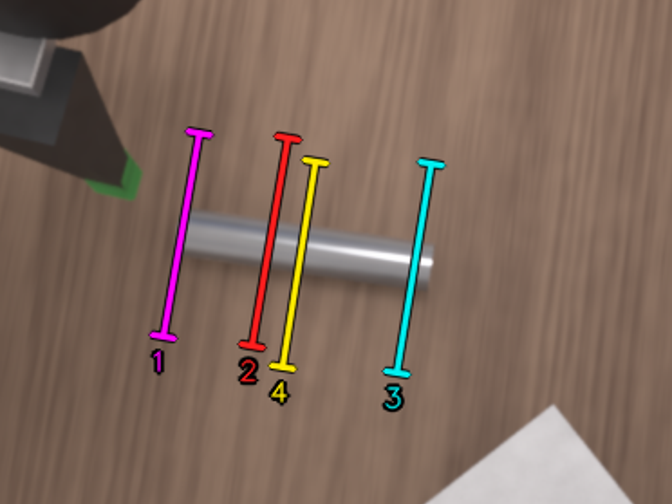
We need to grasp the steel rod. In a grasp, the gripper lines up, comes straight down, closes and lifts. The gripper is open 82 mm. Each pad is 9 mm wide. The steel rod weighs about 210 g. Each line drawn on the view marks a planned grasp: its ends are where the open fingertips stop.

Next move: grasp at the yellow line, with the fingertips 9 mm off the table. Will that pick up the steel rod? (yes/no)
yes
